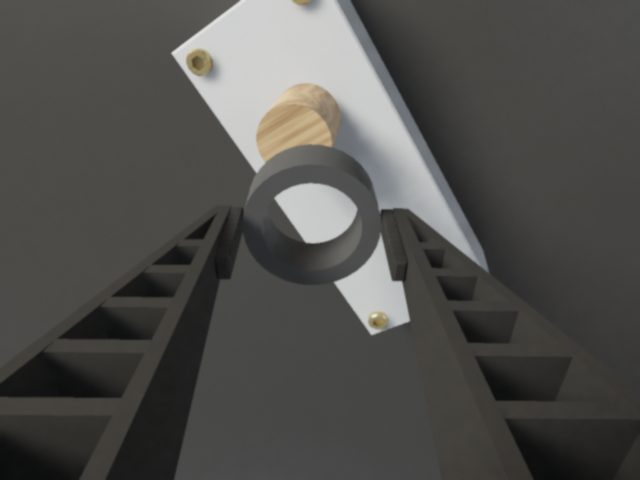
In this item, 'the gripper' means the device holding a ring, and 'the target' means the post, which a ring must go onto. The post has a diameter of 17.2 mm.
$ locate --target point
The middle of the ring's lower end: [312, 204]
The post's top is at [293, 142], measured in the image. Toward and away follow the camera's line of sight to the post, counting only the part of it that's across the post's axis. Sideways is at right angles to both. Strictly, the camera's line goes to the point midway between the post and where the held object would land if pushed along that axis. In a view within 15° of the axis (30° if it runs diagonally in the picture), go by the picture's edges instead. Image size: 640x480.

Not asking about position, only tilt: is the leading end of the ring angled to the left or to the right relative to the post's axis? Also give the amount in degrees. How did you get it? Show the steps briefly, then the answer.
Leading end at [312, 204]
10 mm back along its center line: [312, 227]
If it were straight, that would be at [304, 227]
The difference has a component of 7.0 px to the right
At about 5.11 px/mm, that's 7.0 / 5.11 = 1.4 mm
Its tail end leans asin(1.4 / 10) = 8° that way, so its leading end points to the left
Final answer: 8° left
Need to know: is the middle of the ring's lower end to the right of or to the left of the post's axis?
right
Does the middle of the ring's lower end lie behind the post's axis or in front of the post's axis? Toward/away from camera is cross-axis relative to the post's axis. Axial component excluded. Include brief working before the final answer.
Leading end at [312, 204], post at [293, 142]
Gap along the axis ≈ 10.6 mm
Pushed straight on, it lands at [319, 183]
Its miss has a component of 27.1 px away from the viewer
Scale that way ≈ 4.05 px/mm
Offset = 27.1 / 4.05 = 6.7 mm
Final answer: behind
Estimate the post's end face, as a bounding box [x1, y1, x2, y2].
[256, 104, 331, 177]
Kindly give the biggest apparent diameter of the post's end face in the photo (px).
78
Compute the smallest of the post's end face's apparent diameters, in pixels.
71
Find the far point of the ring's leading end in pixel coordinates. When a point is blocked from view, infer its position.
[290, 253]
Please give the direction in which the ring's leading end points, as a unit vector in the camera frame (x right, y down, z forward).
[-0.01, -0.52, 0.85]
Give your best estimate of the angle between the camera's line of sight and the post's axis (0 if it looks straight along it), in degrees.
23
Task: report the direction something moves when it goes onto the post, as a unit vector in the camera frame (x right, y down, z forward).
[0.14, -0.51, 0.85]
